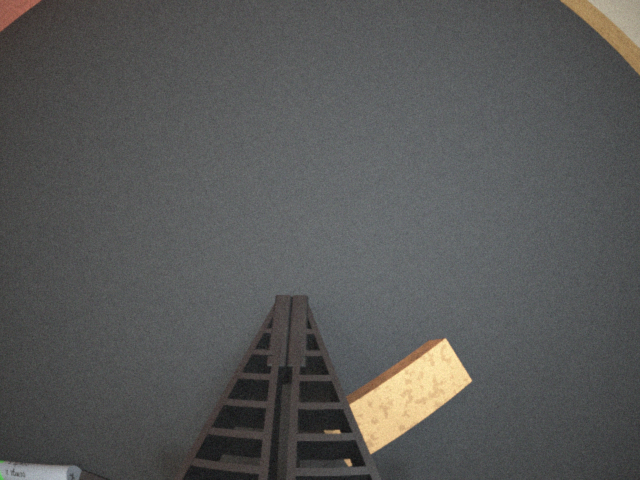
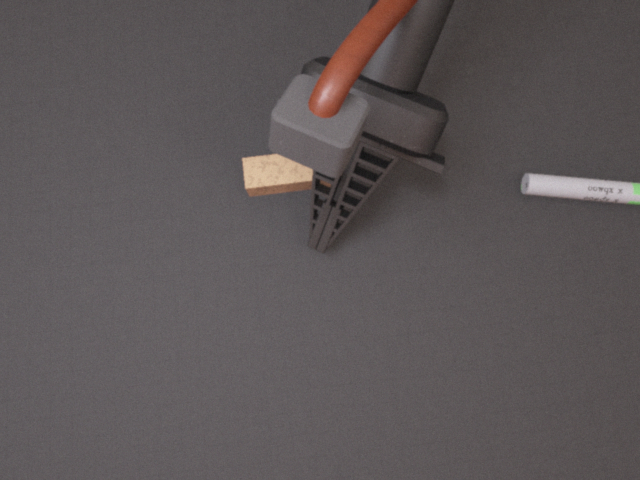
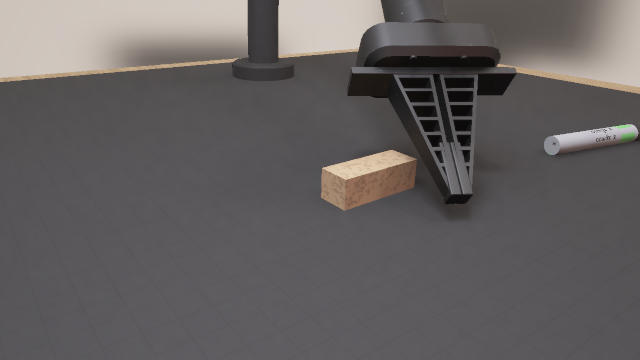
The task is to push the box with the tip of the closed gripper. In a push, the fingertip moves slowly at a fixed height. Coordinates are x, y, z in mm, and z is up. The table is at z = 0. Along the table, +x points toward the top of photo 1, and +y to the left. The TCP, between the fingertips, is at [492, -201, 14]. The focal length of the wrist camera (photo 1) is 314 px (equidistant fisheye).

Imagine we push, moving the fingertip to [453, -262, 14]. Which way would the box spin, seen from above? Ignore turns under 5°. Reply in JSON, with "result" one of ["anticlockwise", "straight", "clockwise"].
{"result": "clockwise"}
